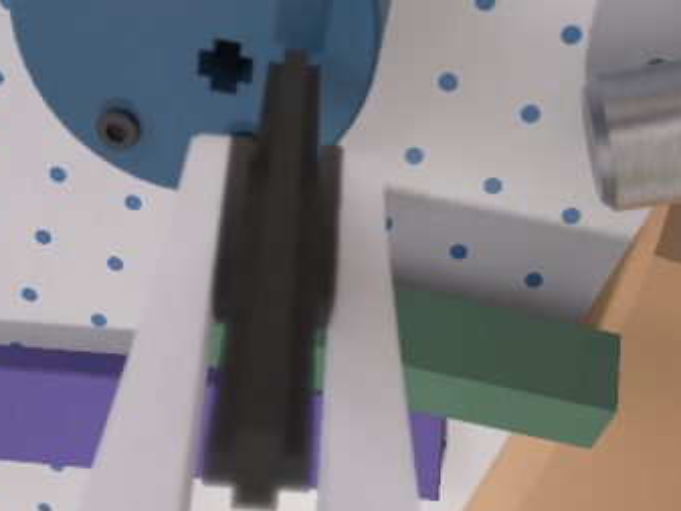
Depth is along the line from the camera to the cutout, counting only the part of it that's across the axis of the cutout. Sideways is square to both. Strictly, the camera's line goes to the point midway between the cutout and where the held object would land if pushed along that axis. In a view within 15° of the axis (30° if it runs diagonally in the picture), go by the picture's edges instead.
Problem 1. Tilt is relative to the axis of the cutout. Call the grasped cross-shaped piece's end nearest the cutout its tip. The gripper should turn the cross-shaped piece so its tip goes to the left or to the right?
So the tip goes to the right.

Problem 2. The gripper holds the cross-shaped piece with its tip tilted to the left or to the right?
The tip is tilted to the left.

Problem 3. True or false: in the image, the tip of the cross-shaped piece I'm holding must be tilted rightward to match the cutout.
True

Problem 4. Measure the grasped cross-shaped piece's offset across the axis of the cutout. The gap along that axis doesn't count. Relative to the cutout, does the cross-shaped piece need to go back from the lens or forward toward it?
Back from the lens, 6 mm.

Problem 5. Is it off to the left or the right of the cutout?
right

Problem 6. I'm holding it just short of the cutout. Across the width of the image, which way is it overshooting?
To the right.

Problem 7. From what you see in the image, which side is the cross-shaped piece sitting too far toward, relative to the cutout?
The right
